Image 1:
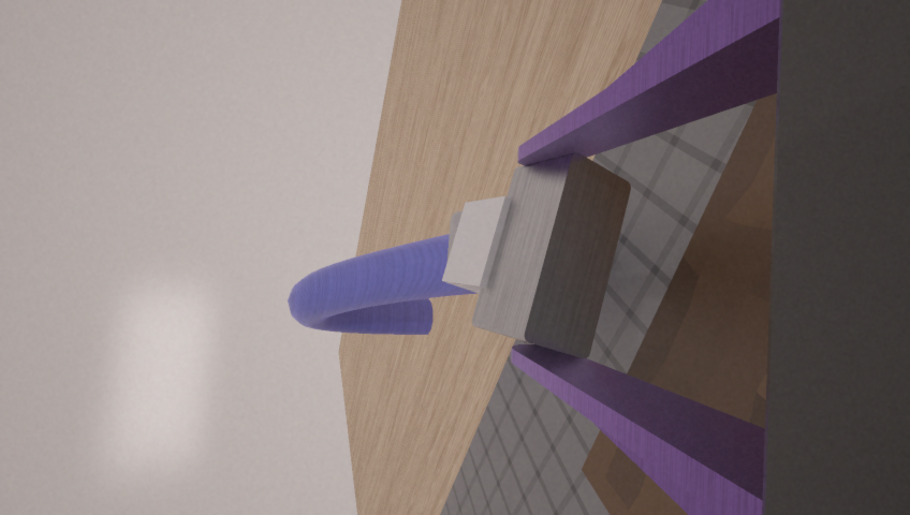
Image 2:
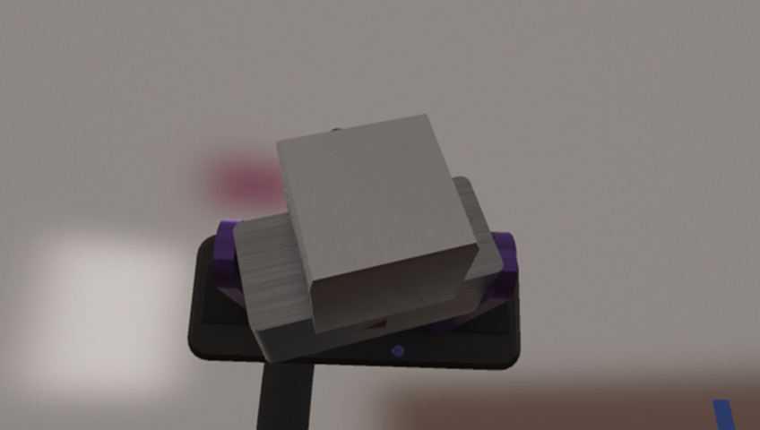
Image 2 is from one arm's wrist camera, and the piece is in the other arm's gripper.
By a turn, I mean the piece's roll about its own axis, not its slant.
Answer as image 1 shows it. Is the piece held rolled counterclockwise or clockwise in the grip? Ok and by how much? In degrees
17° clockwise
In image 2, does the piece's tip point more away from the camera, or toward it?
Toward
